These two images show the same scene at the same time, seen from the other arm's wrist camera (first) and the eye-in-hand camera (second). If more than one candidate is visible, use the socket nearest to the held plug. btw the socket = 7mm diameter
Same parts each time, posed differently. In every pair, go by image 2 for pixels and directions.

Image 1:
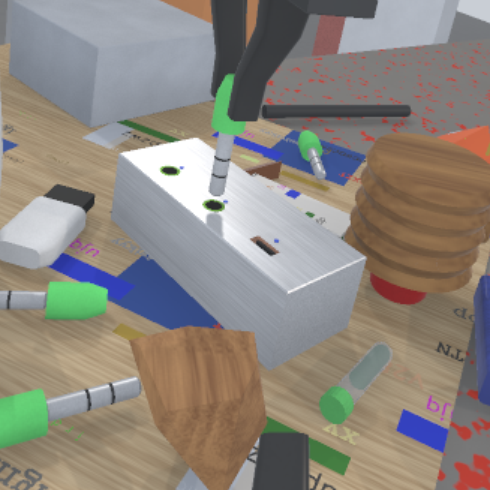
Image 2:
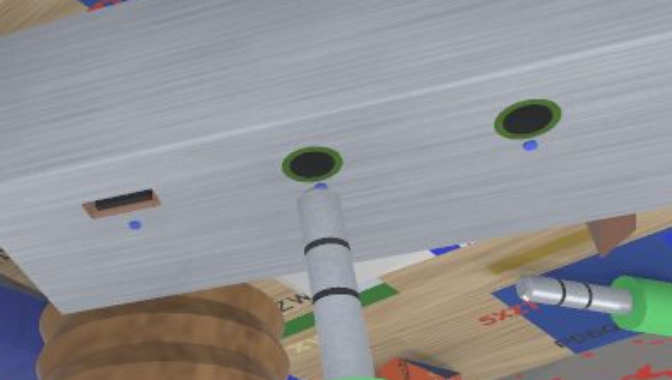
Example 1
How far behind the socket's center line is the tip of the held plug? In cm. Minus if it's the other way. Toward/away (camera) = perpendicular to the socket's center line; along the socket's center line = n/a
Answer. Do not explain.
0.00
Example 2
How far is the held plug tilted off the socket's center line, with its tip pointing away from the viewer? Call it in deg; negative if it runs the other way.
0.0

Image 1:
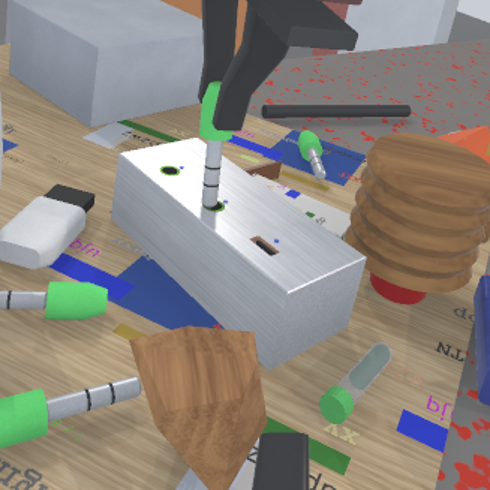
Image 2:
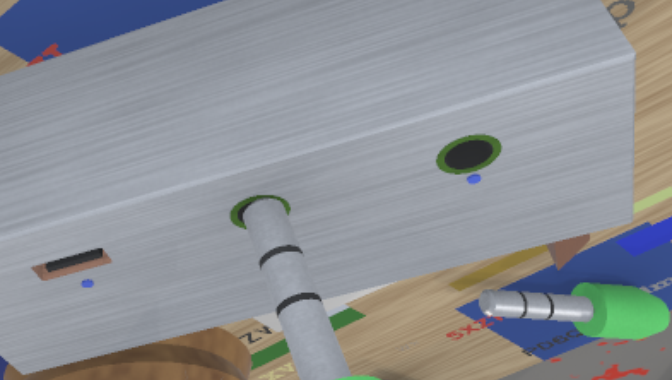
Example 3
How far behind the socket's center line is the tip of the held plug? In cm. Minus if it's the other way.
-0.21
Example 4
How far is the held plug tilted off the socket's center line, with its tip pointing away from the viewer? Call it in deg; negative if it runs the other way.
0.1

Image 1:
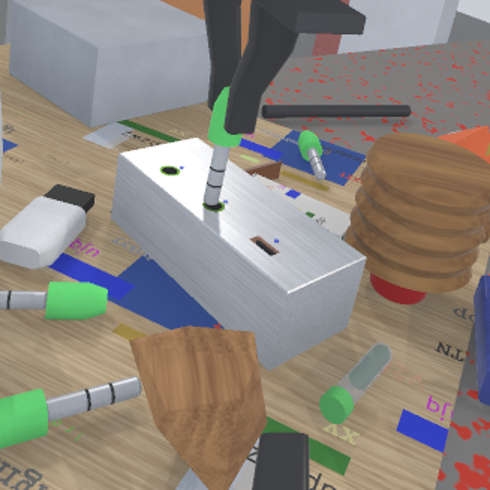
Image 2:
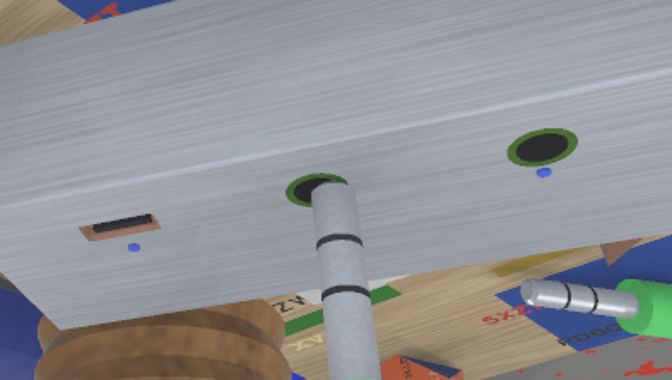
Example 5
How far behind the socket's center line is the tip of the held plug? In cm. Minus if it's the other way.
-0.03
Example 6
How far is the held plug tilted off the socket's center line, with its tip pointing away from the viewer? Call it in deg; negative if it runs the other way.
-0.1

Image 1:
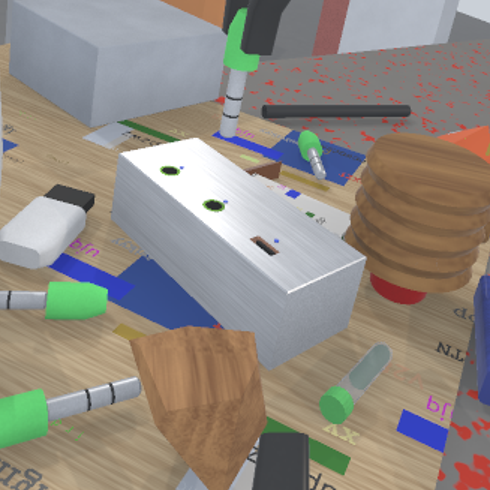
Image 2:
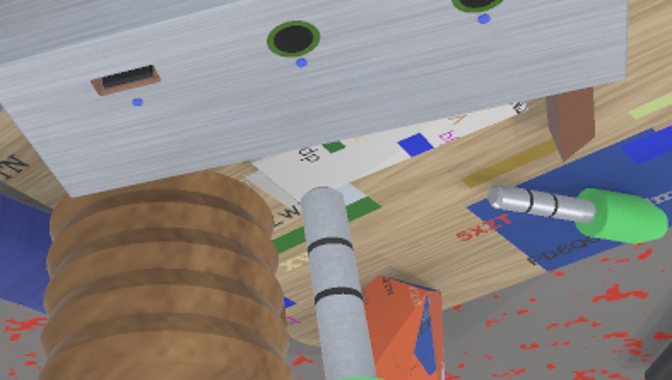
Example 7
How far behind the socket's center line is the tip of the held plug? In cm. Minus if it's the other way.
0.01
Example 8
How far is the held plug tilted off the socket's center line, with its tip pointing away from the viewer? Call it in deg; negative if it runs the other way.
0.0
